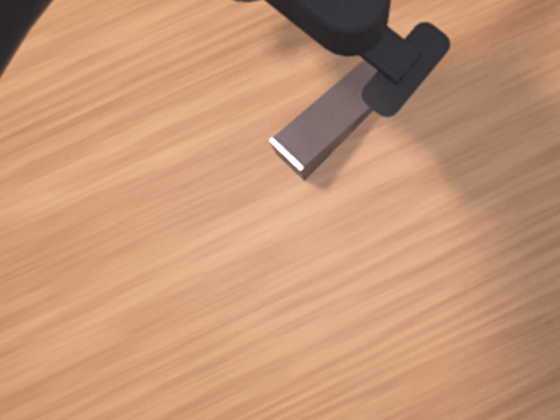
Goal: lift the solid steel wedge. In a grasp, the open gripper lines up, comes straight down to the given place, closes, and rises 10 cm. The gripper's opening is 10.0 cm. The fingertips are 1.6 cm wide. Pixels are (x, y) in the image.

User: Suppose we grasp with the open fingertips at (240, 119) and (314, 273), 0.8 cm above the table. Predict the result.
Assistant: It slips out as the fingers close.
